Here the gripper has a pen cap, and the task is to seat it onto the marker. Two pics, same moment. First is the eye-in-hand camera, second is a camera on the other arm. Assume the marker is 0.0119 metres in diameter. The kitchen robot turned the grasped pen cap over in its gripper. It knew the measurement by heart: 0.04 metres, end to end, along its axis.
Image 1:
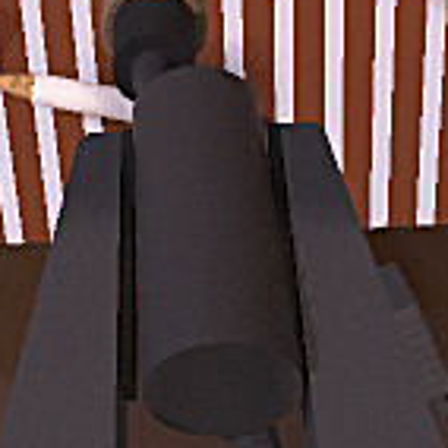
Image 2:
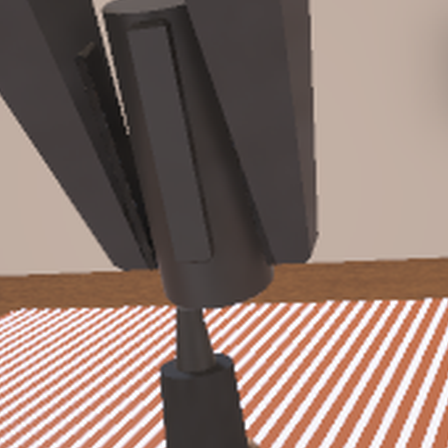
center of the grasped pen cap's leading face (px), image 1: (195, 113)
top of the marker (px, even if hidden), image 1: (152, 102)
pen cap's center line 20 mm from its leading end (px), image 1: (207, 236)
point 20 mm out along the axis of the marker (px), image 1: (150, 188)
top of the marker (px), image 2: (188, 305)
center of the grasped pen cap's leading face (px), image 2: (219, 282)
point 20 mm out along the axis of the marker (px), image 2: (168, 165)
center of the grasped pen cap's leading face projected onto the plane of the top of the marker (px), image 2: (222, 305)
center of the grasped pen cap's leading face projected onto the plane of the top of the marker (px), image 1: (195, 101)

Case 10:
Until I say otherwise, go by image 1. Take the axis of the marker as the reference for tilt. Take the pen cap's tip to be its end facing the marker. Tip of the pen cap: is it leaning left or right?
Left.

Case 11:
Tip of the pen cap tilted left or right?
Left

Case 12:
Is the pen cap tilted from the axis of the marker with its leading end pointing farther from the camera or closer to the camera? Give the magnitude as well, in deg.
13° closer

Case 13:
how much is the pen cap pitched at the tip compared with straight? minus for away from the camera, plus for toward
+13°
